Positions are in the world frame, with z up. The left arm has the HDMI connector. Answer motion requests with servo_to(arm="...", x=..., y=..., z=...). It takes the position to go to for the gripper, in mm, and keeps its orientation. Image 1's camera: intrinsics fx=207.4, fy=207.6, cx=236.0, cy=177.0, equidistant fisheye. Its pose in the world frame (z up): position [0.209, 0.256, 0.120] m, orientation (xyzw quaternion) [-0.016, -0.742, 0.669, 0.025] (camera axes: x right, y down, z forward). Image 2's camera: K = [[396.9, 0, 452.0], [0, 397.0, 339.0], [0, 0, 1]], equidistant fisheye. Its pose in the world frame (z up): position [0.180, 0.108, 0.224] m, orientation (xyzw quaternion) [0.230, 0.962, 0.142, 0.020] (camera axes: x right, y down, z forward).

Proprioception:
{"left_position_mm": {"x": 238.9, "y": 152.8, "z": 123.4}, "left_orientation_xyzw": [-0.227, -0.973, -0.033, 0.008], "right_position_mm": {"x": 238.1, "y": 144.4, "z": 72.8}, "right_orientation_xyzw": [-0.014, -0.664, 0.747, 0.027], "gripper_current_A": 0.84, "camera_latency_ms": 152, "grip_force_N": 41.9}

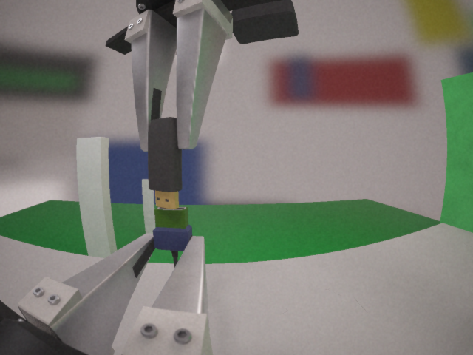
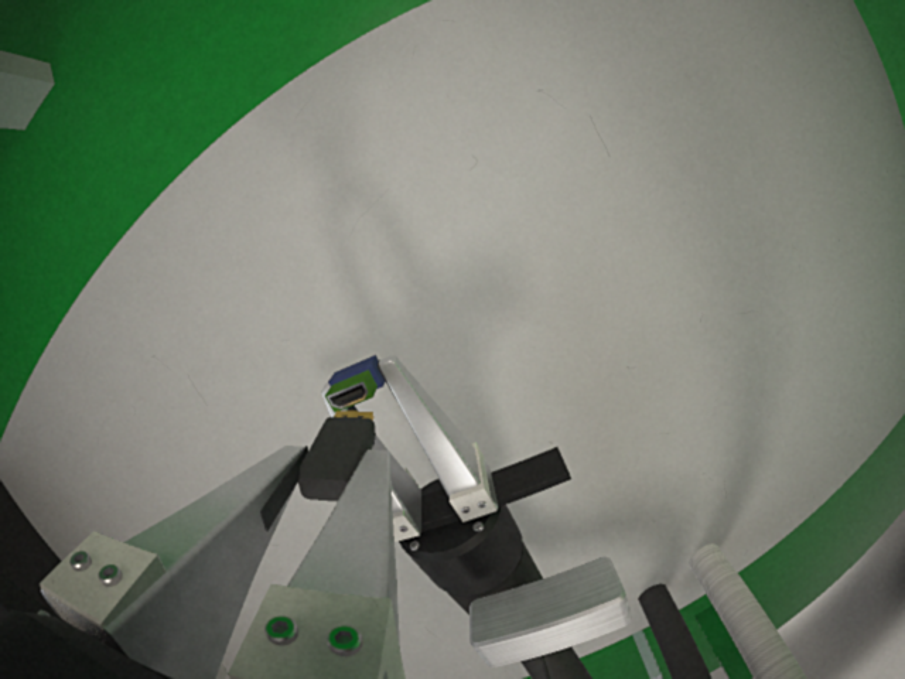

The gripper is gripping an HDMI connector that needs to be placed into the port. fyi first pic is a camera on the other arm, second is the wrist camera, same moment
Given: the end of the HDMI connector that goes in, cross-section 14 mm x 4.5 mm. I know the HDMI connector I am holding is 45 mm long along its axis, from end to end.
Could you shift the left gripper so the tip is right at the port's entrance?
servo_to(arm="left", x=238.1, y=145.6, z=120.9)
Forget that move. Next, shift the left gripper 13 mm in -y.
servo_to(arm="left", x=238.9, y=139.8, z=123.4)
